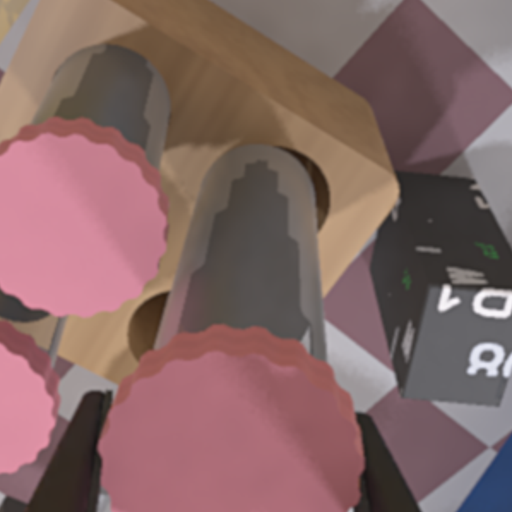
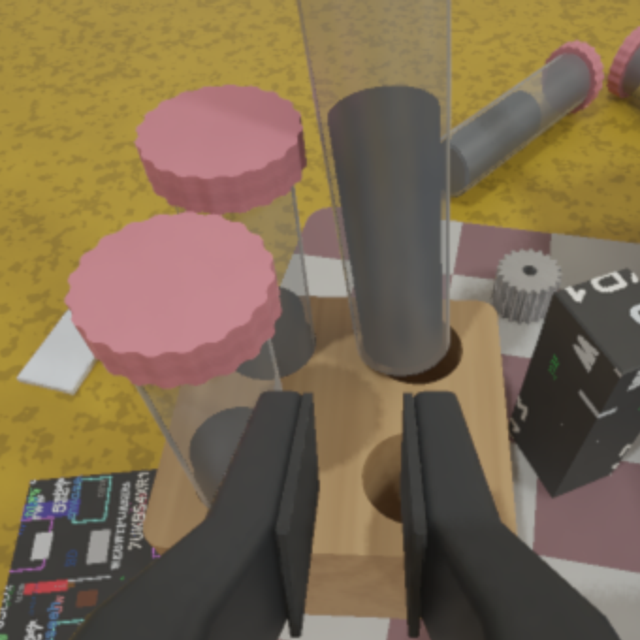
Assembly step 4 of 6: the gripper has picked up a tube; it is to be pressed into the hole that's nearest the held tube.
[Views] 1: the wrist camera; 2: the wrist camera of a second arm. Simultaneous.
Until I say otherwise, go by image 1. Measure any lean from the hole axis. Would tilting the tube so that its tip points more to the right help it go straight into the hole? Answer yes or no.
no
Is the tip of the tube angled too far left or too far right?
Too far right
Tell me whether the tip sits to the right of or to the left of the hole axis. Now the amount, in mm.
3.9 mm left
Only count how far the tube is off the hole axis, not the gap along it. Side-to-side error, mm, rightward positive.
-3.9 mm
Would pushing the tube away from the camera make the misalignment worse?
No
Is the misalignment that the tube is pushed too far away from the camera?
No
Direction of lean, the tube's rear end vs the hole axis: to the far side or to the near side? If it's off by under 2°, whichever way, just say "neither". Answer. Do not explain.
near side
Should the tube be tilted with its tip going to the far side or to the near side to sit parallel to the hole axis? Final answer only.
near side
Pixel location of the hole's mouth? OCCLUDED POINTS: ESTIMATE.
(272, 202)
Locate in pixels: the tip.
(256, 201)
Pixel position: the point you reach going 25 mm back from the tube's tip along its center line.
(252, 235)
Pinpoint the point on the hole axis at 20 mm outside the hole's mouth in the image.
(274, 237)
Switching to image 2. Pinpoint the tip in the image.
(402, 343)
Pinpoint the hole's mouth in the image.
(416, 347)
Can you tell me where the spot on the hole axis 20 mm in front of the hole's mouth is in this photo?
(420, 299)
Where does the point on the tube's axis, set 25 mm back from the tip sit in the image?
(397, 275)
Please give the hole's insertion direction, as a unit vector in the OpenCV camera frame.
[0.00, 0.52, 0.85]
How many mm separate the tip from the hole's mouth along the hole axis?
2.8 mm
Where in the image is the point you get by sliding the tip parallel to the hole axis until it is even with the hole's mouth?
(402, 349)
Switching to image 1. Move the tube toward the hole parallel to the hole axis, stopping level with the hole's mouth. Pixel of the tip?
(256, 196)
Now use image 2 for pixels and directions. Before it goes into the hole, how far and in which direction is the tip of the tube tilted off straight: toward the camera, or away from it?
4° toward the camera
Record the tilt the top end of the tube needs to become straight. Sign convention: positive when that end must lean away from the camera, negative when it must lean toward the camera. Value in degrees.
-4°
